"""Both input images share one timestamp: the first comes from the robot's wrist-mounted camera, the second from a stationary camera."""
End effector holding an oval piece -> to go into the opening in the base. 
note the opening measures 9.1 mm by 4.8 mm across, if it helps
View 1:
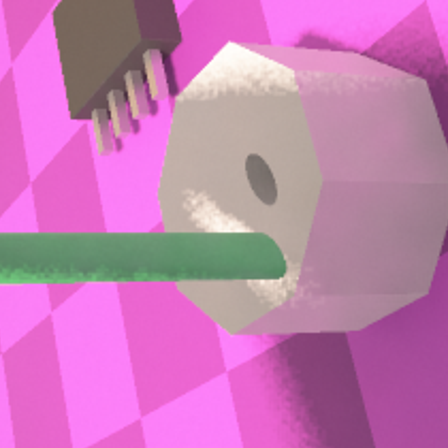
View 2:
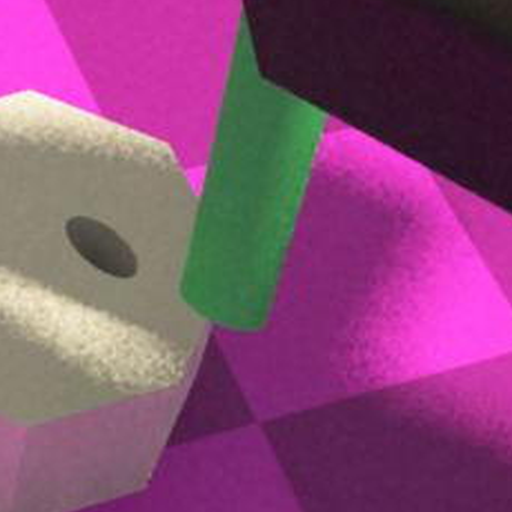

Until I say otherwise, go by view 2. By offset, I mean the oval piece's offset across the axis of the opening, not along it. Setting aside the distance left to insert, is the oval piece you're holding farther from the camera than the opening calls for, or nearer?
Nearer

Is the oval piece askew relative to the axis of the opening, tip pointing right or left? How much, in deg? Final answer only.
2° right

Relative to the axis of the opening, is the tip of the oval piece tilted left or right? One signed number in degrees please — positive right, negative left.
2

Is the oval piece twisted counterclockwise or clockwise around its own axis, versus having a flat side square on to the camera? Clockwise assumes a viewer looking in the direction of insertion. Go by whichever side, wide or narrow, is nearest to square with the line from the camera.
clockwise

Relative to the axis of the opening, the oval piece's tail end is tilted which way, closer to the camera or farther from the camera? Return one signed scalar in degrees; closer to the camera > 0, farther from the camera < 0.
1

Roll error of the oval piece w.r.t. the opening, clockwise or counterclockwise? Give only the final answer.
counterclockwise

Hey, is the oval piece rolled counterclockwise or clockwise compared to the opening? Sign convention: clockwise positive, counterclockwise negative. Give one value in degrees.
-17
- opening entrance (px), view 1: (260, 179)
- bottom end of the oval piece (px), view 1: (267, 255)
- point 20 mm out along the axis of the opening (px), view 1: (129, 175)
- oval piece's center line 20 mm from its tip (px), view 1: (121, 256)
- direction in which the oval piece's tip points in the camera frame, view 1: [0.93, 0.00, 0.37]
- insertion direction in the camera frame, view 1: [0.91, 0.01, 0.41]
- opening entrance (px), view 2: (101, 246)
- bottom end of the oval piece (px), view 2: (222, 304)
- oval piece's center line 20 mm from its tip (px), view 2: (254, 183)
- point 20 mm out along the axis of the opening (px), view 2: (129, 127)
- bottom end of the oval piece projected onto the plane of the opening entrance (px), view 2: (211, 339)
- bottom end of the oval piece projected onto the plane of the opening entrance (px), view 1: (310, 255)

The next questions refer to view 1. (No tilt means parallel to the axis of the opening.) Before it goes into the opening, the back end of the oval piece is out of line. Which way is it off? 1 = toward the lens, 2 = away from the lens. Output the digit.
2

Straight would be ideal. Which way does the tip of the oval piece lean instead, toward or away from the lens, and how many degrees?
Toward the lens, 2°
